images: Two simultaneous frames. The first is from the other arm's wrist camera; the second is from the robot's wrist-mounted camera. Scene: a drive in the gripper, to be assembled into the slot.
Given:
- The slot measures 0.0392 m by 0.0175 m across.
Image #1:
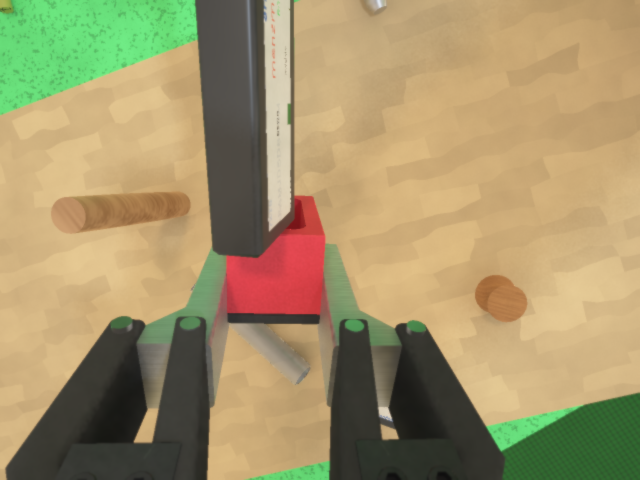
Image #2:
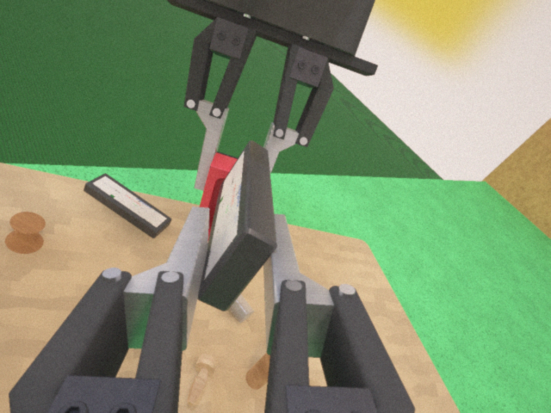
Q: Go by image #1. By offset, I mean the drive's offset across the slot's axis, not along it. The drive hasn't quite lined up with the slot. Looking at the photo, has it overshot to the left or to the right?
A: It has overshot to the left.
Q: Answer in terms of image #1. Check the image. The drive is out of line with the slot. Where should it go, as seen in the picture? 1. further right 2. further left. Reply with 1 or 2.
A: 1
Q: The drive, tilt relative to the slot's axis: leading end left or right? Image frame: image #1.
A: right
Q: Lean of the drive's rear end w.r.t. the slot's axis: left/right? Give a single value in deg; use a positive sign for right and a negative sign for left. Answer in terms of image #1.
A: -2.6
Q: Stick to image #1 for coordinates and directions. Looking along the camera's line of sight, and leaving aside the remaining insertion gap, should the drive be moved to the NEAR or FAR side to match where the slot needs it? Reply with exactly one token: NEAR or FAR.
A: FAR
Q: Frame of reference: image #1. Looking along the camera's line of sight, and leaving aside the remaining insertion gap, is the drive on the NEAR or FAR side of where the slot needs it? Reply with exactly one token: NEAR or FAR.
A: NEAR
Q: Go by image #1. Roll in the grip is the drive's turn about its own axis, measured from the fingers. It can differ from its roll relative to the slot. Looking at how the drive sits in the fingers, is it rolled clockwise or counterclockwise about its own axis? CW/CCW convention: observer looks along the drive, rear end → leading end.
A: clockwise
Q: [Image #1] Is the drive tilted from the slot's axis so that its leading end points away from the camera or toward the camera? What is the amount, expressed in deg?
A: toward, 1.0 deg
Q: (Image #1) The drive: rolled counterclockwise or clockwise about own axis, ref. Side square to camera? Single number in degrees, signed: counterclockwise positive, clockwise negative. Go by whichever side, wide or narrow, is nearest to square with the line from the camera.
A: -18.6
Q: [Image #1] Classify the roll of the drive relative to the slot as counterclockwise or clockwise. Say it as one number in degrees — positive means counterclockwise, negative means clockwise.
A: -15.2
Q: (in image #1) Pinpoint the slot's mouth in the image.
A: (277,211)
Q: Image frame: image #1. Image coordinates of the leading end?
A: (258,236)
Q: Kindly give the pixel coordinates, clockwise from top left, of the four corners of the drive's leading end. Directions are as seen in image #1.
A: (216,254), (258,219), (291,222), (258,258)
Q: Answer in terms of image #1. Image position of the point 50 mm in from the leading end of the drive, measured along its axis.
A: (252,30)
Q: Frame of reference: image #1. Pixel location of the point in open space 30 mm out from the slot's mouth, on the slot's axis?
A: (280,117)
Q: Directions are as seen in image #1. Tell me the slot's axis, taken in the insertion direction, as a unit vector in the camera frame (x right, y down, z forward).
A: [-0.06, 0.94, 0.34]
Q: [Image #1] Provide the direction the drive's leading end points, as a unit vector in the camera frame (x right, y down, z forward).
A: [-0.02, 0.94, 0.33]
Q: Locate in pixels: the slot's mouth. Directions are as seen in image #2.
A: (222,209)
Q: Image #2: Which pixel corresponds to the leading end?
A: (243,169)
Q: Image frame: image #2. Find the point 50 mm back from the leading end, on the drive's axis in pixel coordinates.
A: (240,208)
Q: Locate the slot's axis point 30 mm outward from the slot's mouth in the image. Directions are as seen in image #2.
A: (216,233)
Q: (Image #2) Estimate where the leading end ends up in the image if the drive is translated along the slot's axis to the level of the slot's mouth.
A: (243,168)
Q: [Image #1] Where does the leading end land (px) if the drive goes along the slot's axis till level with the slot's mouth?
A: (258,238)
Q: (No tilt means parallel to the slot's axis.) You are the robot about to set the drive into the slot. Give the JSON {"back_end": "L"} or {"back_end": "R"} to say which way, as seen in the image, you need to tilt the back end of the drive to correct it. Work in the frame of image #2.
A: {"back_end": "L"}
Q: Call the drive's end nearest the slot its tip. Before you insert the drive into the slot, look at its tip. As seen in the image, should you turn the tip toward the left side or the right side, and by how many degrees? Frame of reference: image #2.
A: The right side, 2.5 degrees
